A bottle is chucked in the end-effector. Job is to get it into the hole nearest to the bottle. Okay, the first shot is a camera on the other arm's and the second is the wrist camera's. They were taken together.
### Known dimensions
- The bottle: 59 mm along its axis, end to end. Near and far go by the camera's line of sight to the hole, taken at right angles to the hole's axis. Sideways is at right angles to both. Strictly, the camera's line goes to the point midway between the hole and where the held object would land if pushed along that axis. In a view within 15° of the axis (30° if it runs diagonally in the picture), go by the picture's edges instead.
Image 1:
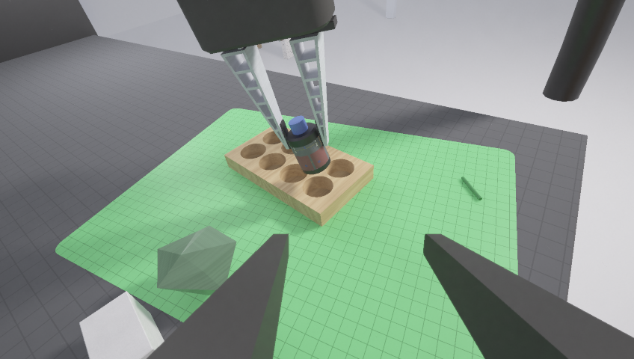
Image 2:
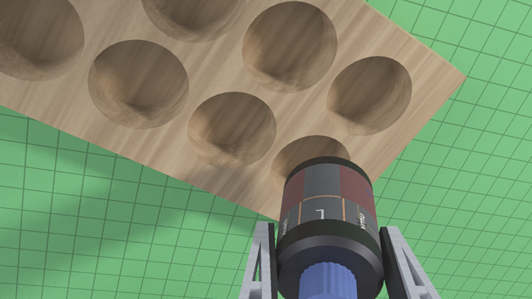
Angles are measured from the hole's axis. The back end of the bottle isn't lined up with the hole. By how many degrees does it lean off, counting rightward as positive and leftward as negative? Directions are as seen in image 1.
-14.7°
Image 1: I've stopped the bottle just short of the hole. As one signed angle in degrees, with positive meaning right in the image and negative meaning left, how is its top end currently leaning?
-14.7°
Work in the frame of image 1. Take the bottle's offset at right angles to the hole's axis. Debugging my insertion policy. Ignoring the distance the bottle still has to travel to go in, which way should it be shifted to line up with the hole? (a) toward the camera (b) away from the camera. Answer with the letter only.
a
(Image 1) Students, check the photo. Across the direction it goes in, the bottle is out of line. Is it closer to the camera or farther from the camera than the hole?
Farther
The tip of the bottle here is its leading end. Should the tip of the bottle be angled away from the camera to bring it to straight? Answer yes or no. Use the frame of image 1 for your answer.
yes
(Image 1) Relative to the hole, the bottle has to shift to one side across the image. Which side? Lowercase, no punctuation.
left
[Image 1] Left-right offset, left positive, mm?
-2 mm
